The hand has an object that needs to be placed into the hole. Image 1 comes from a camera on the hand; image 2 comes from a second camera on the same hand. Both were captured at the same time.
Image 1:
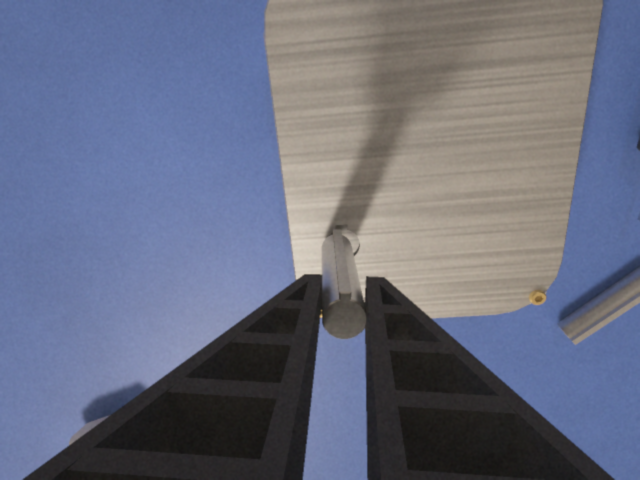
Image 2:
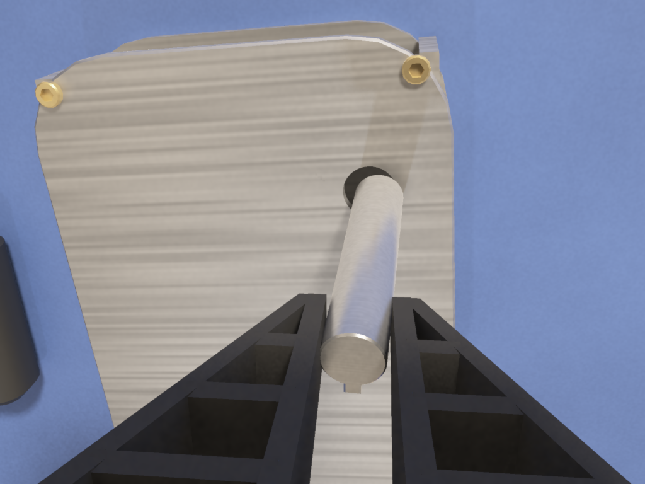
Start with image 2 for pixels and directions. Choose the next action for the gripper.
Swing the object's back end 8° toward the viewer, pivoting on its leading end. Turn it 5° anticlockwise, as seen from its back end. Move the object 0.16 cm to the left. Then slide it straight in.
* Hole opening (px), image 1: (342, 245)
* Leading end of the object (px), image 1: (336, 248)
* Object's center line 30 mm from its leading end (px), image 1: (342, 297)
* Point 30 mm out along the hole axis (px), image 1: (346, 309)
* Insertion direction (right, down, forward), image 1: [0.03, -0.42, 0.91]
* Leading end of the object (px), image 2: (379, 196)
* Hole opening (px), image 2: (369, 192)
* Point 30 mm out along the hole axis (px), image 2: (354, 277)
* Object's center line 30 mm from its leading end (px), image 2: (360, 311)
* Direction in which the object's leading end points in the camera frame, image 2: [0.15, -0.53, 0.83]
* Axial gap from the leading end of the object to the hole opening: 0.19 cm
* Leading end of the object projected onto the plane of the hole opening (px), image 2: (379, 192)
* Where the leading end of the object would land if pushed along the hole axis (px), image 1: (336, 245)

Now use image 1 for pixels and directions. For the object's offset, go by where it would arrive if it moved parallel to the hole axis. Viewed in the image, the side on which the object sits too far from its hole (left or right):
Left

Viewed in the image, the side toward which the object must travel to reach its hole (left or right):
Right
